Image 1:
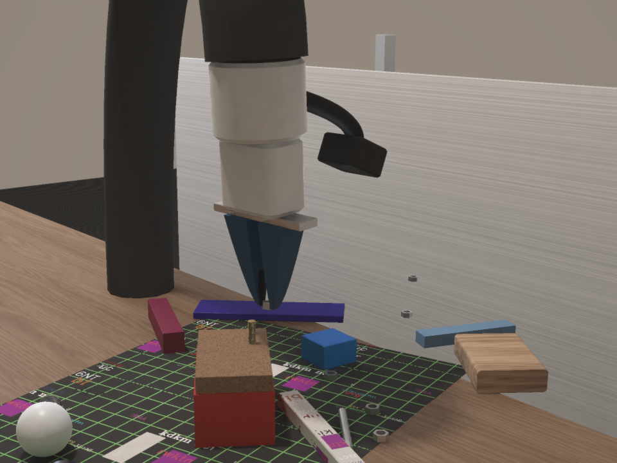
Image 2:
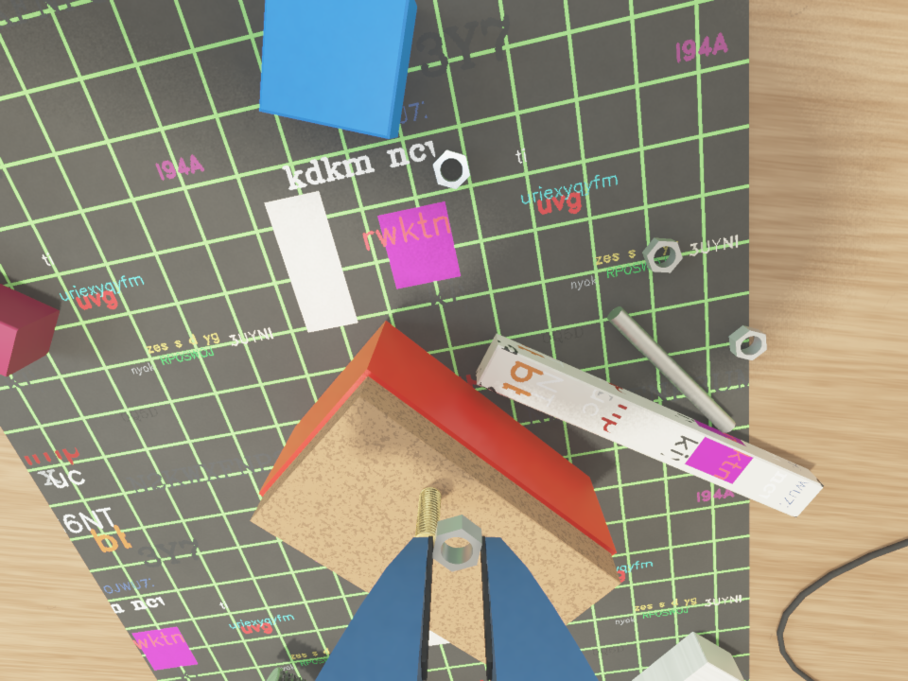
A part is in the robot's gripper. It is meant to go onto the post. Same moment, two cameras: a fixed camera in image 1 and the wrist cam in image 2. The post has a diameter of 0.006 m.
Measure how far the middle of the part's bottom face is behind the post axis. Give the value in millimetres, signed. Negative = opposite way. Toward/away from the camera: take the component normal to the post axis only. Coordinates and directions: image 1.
2

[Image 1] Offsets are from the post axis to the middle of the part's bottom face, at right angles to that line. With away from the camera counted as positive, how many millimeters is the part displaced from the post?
2 mm

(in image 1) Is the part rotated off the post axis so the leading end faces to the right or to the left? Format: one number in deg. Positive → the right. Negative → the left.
-3

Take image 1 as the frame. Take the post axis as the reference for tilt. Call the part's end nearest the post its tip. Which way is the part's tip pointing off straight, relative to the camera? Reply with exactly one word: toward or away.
toward

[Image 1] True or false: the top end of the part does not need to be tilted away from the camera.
True
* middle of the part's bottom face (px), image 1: (269, 308)
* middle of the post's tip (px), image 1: (251, 320)
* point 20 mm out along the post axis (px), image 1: (251, 294)
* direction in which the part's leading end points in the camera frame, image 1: [-0.05, 0.98, 0.17]
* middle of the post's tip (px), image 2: (426, 542)
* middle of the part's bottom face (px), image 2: (457, 534)
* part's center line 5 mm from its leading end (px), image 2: (456, 550)
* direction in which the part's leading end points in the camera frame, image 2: [0.02, -0.31, 0.95]
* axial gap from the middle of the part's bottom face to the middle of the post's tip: 9 mm
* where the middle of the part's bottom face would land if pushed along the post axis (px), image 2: (457, 507)
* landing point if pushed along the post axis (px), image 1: (269, 319)

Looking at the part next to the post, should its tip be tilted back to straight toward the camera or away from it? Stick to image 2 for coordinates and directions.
Its tip should be tilted back toward the camera.

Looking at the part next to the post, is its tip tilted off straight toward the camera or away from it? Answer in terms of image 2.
Its tip is tilted off away from the camera.

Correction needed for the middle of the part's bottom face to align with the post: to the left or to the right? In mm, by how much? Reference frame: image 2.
7 mm left

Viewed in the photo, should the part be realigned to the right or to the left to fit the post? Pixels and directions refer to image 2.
Left
